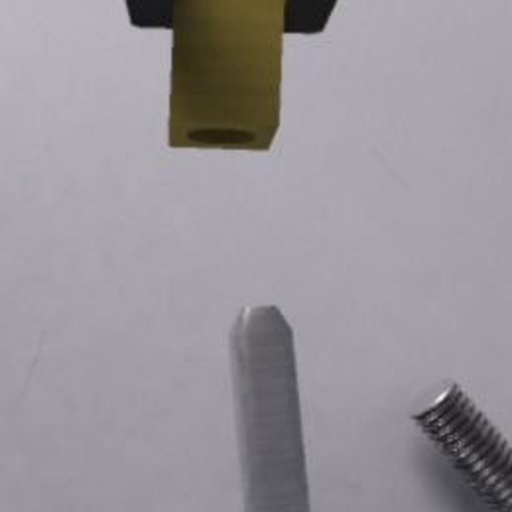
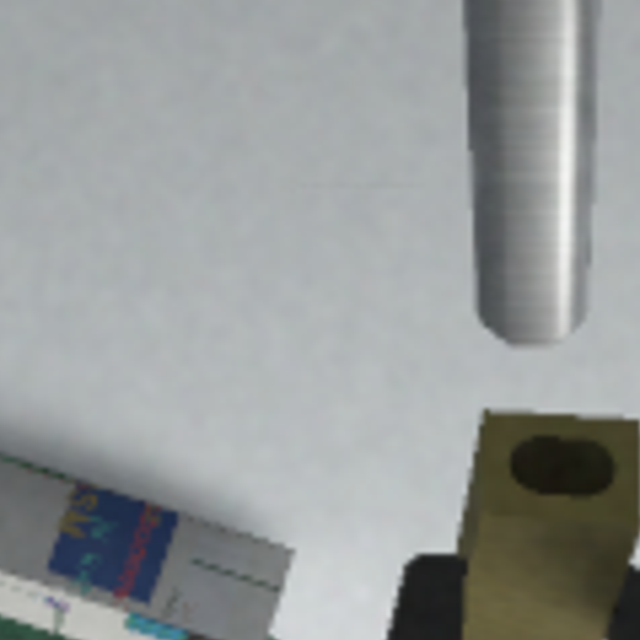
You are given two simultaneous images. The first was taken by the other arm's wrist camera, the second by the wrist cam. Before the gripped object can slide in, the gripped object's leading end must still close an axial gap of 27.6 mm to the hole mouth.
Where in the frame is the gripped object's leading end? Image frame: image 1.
[257, 308]
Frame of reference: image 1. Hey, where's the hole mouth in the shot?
[221, 136]
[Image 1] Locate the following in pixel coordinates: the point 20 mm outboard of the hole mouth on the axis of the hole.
[216, 260]
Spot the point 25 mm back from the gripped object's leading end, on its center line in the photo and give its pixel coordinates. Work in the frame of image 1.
[272, 469]
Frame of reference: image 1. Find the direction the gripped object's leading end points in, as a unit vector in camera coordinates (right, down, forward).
[-0.08, -0.99, 0.08]
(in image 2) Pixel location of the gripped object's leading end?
[532, 330]
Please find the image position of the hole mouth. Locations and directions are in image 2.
[562, 466]
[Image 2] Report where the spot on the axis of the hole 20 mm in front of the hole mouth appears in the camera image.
[591, 359]
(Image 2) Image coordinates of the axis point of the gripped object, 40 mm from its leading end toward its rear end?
[532, 43]
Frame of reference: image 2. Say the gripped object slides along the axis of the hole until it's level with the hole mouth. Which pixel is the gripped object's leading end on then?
[499, 481]
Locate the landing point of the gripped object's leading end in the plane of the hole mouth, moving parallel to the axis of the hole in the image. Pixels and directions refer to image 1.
[264, 133]
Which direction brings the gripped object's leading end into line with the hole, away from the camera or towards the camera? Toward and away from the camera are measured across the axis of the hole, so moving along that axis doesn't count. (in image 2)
Away
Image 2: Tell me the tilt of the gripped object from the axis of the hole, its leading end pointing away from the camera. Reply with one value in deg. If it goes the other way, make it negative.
4
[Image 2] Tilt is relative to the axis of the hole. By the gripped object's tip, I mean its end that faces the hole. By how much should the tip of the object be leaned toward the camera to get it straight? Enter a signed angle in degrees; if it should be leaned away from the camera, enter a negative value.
4°
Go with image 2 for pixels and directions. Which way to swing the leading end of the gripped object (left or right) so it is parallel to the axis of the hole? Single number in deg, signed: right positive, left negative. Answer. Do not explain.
-7
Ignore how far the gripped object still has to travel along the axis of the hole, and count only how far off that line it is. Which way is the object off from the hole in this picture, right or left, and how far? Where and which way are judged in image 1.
Right, 6.8 mm
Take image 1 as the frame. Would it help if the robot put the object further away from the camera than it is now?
Yes
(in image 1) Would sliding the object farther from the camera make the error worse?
No
